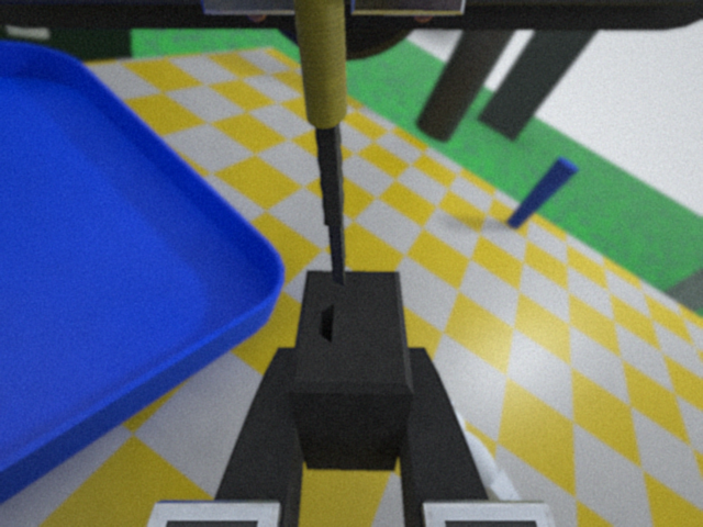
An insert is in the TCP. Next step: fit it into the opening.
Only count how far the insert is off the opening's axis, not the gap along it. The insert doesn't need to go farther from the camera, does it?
No, it doesn't.
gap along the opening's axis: 9 mm

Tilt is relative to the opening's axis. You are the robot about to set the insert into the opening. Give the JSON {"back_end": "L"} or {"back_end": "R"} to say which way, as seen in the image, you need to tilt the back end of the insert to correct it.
{"back_end": "R"}

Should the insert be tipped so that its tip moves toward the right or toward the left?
Its tip should move toward the left.
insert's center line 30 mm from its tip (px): x=322, y=51
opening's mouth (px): x=326, y=322
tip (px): x=339, y=271
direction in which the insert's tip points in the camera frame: [0.03, 0.77, 0.64]

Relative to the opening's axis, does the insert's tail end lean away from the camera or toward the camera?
away

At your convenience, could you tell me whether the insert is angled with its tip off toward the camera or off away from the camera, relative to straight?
Toward
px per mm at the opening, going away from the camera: 4.8
